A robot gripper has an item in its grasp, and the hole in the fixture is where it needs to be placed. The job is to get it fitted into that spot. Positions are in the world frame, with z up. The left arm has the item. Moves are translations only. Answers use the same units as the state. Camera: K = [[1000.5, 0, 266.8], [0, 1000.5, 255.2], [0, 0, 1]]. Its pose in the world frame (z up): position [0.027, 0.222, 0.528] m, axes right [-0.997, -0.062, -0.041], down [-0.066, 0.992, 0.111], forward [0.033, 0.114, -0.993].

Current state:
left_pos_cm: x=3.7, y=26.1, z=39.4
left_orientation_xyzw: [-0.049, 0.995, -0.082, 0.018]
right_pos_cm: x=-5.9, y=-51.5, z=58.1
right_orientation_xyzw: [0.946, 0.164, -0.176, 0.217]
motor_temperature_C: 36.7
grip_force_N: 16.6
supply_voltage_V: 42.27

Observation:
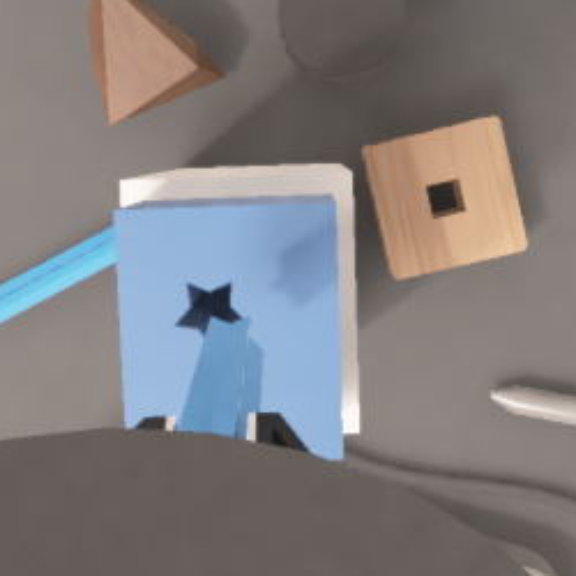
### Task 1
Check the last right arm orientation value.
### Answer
[0.946, 0.164, -0.176, 0.217]
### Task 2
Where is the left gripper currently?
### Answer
x=3.7, y=26.1, z=39.4
